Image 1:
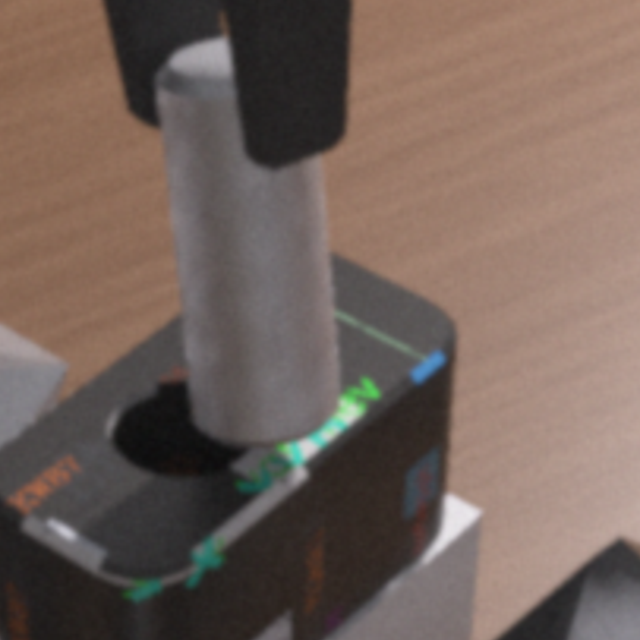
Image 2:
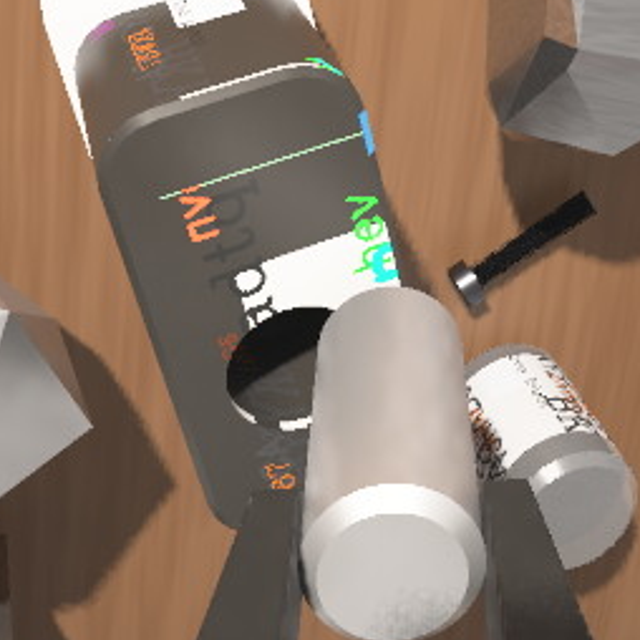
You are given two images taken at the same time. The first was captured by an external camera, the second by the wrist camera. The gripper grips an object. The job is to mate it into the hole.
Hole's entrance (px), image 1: (183, 428)
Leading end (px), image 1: (268, 422)
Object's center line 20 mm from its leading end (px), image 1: (254, 283)
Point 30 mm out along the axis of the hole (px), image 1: (179, 253)
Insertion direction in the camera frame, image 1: [0.01, 0.71, 0.70]
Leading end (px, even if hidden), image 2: (390, 344)
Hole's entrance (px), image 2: (298, 368)
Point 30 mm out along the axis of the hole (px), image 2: (352, 504)
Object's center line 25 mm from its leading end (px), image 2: (391, 443)
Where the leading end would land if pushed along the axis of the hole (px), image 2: (378, 321)
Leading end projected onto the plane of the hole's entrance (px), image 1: (267, 456)
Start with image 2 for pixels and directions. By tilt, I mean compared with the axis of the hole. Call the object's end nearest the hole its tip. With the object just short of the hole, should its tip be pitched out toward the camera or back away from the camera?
Out toward the camera
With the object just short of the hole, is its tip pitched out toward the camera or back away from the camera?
Back away from the camera
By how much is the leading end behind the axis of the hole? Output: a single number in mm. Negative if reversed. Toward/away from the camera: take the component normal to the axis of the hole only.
-1.3
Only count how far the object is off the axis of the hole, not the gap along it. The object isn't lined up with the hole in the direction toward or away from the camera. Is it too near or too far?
Too near
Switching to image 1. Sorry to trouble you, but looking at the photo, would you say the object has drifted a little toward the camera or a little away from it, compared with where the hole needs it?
toward
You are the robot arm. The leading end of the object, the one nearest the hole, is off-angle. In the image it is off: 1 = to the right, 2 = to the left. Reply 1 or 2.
1
